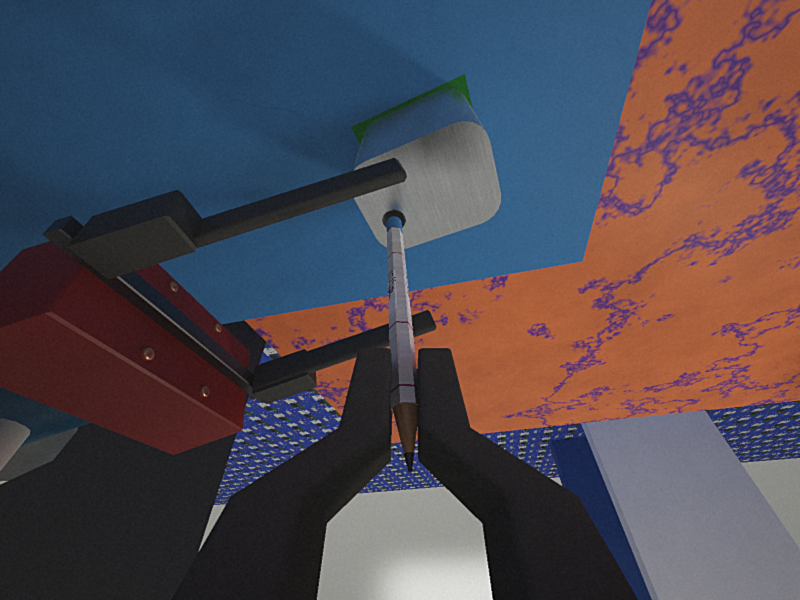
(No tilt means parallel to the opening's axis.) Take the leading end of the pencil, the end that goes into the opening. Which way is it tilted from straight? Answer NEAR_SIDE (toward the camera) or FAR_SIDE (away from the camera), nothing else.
FAR_SIDE

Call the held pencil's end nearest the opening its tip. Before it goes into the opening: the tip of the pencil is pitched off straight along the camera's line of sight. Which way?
Away from the lens

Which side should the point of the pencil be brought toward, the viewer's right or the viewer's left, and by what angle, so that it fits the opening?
The viewer's right, 3°

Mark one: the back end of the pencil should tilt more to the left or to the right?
left

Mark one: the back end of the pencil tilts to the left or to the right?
right

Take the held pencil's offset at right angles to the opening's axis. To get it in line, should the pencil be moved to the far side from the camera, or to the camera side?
To the camera side, 0.9 mm.

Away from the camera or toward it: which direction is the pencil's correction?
Toward the camera.
